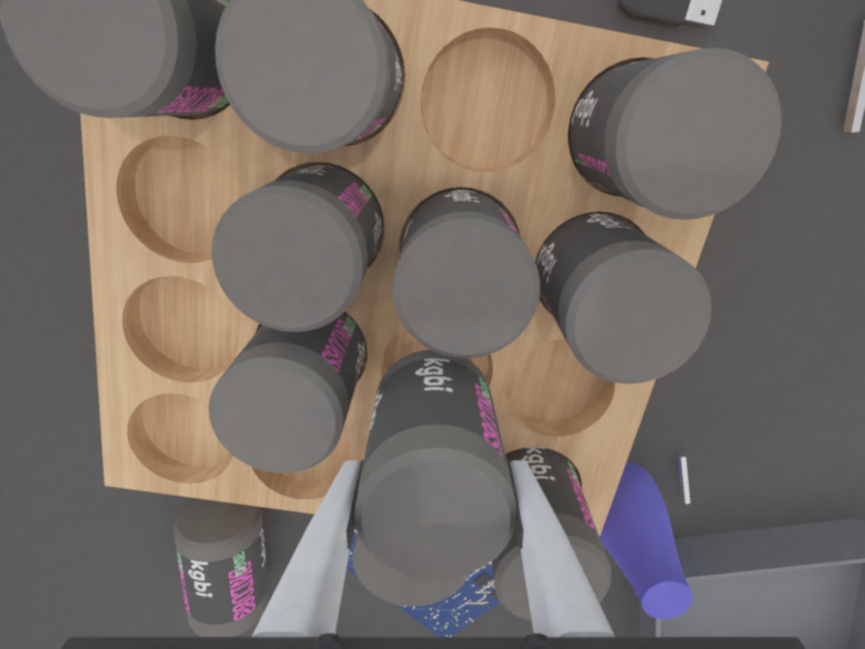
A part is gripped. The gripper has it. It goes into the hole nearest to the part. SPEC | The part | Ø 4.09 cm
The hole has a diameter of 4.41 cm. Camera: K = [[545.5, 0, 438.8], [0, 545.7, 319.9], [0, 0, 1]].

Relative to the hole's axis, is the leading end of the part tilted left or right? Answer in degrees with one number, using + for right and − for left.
-1
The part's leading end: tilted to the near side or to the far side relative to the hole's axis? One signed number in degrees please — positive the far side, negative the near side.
1
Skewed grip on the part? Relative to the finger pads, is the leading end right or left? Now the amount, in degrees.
1° left
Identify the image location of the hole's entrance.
(437, 370)
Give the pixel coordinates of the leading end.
(433, 399)
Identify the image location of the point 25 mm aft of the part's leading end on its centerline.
(434, 438)
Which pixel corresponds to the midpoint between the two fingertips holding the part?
(435, 467)
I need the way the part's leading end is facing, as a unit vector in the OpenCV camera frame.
[-0.02, -0.35, 0.94]
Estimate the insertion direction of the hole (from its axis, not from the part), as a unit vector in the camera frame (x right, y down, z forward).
[0.00, -0.37, 0.93]
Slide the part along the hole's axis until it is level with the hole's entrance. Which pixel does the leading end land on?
(434, 371)
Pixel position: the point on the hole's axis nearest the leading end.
(436, 399)
